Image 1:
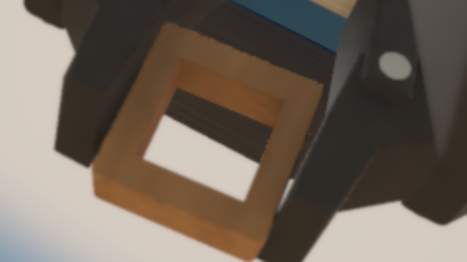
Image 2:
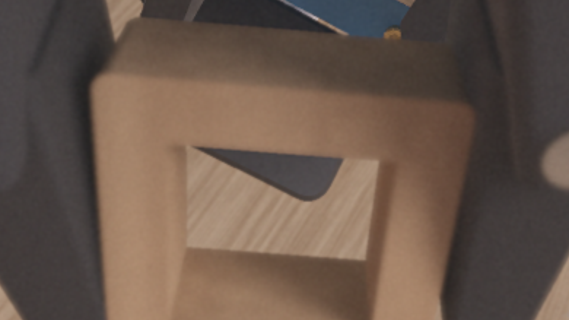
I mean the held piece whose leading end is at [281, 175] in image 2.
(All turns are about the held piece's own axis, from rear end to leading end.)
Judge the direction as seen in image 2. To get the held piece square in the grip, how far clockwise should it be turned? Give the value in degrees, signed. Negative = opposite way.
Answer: -5
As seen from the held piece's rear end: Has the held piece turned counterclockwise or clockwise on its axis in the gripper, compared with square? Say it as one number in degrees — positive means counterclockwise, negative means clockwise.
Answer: -5
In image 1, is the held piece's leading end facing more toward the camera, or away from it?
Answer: toward
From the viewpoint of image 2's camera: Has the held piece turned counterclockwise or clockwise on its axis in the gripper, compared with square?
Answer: clockwise
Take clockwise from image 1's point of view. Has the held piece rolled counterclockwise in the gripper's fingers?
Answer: yes
